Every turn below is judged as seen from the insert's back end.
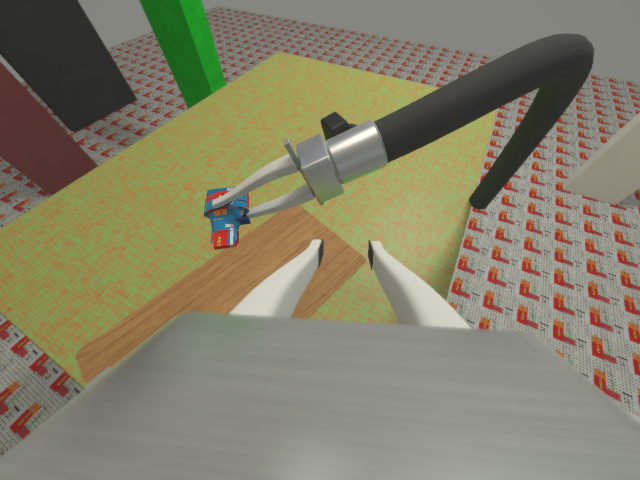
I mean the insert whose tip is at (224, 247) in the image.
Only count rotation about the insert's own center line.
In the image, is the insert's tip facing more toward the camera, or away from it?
Toward

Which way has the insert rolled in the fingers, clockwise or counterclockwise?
Counterclockwise

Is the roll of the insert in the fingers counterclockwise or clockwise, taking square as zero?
Counterclockwise
